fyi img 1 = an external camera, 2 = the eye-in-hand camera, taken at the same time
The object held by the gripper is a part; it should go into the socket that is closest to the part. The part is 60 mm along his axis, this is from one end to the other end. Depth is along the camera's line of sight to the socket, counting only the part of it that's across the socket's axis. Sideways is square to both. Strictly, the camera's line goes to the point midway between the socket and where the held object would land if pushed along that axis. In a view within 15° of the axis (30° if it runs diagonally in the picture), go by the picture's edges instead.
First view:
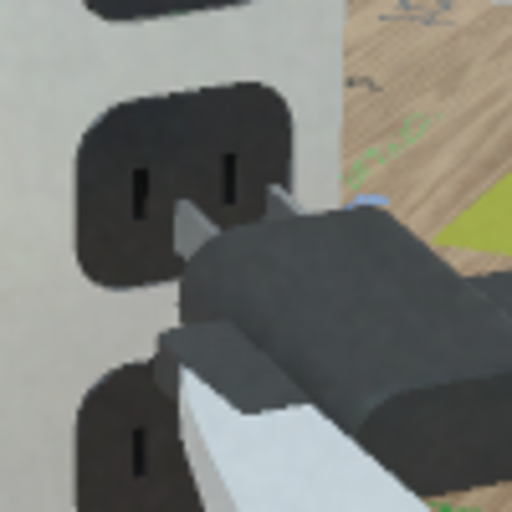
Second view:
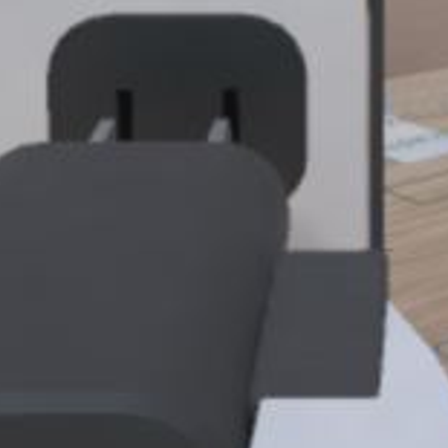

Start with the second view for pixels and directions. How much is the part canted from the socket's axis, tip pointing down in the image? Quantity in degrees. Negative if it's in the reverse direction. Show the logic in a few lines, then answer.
Tip at (166, 145)
50 mm back along its center line: (43, 416)
If it were straight, that would be at (48, 337)
The difference has a component of 81.9 px down in the image
At about 13.05 px/mm, that's 81.9 / 13.05 = 6.3 mm
Its tail end leans asin(6.3 / 50) = 7° that way, so its tip points up in the image
Answer: -7
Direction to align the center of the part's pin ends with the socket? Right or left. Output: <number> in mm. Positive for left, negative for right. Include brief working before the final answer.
Tip at (166, 145), socket at (178, 116)
Gap along the axis ≈ 9.8 mm
Pushed straight in, it lands at (181, 122)
Its miss has a component of 3.0 px right
Scale that way ≈ 8.34 px/mm
Offset = 3.0 / 8.34 = 0.4 mm
Answer: 0.4
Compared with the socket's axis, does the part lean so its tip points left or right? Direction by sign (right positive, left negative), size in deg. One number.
1
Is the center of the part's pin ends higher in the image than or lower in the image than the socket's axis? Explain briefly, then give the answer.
Tip at (166, 145), socket at (178, 116)
Gap along the axis ≈ 9.8 mm
Pushed straight in, it lands at (181, 122)
Its miss has a component of 5.3 px down in the image
Scale that way ≈ 8.16 px/mm
Offset = 5.3 / 8.16 = 0.6 mm
Answer: lower
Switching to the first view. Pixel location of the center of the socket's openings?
(185, 187)
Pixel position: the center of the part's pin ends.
(224, 214)
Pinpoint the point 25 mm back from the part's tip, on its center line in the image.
(318, 301)
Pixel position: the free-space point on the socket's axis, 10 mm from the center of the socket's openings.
(222, 210)
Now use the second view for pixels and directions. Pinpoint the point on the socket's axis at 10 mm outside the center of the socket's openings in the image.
(163, 139)
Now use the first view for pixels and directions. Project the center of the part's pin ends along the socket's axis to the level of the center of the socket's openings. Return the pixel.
(187, 191)
